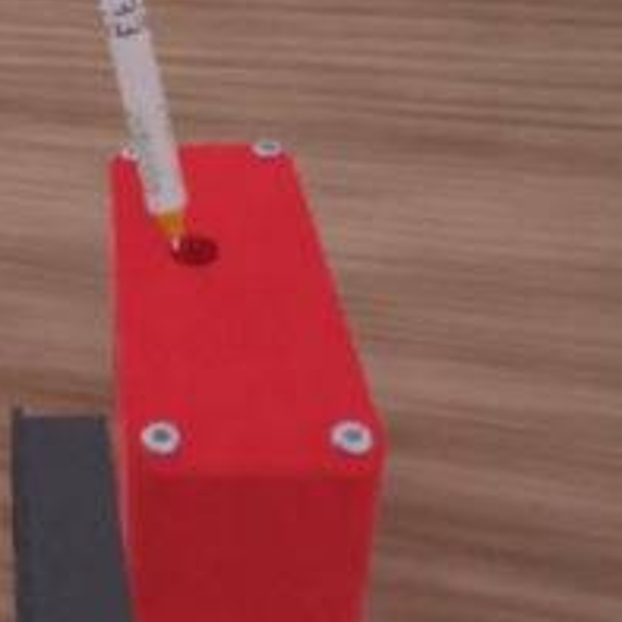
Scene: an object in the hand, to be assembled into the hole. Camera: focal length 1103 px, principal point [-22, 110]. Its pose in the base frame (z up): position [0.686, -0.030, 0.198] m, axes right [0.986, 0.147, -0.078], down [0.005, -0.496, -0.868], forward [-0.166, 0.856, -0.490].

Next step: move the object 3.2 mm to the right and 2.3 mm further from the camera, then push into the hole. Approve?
Not yet. Tilt the object's top 12.4° to the right and 11.5° nearer to the camera, pivoting on its bottom. Then make that move, and guide it straight in.

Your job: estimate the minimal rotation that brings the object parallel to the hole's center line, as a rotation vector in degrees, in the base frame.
[12, 12, 0]

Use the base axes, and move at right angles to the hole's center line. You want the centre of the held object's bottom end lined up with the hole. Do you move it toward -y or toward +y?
+y

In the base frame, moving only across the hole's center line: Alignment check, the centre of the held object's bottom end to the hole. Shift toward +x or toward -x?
+x

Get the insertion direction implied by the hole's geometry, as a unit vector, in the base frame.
[0.00, 0.00, -1.00]

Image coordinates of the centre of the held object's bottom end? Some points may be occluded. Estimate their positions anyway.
[177, 248]

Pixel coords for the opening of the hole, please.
[194, 250]

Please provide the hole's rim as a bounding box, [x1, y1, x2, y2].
[167, 235, 221, 266]

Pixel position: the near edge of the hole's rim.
[194, 266]

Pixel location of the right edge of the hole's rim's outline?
[221, 251]

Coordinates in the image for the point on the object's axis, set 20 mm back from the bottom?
[155, 150]

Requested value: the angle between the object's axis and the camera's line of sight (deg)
65.5°

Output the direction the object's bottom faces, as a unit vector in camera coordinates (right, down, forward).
[0.25, 0.93, 0.26]

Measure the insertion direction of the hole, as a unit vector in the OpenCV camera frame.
[0.08, 0.87, 0.49]

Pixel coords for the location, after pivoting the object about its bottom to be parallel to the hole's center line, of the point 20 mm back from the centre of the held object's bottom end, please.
[178, 158]

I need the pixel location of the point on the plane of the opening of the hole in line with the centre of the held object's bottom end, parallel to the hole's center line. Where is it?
[177, 257]
